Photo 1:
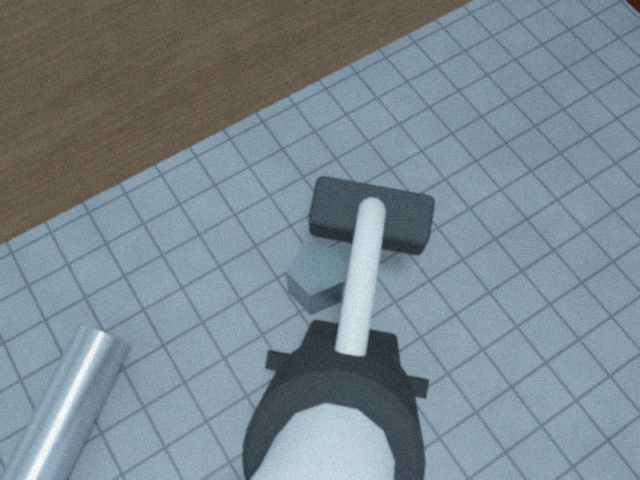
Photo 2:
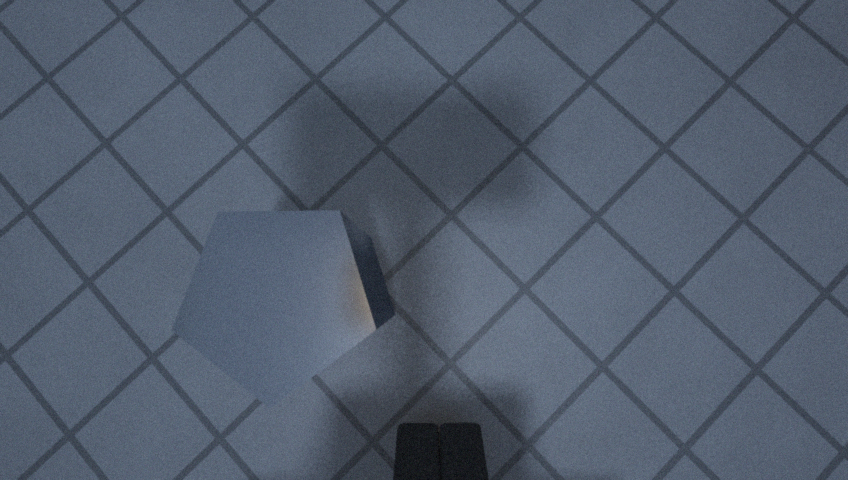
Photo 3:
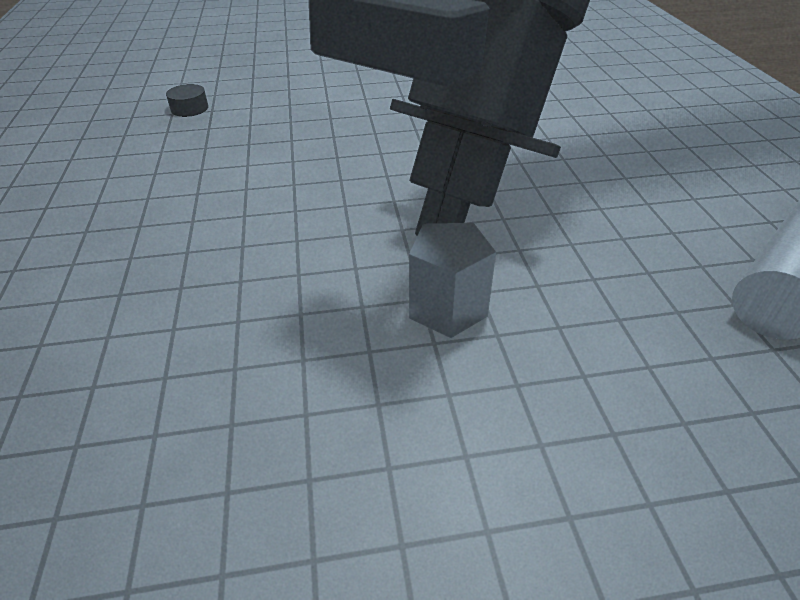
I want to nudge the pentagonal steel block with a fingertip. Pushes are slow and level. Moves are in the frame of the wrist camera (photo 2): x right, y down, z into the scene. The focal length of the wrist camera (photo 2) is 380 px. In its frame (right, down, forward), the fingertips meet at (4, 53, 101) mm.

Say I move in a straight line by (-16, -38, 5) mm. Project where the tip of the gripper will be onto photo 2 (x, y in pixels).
(379, 292)

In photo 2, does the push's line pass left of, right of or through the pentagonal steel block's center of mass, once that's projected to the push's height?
Right of it

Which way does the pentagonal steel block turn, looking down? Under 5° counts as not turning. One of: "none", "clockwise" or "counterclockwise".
counterclockwise
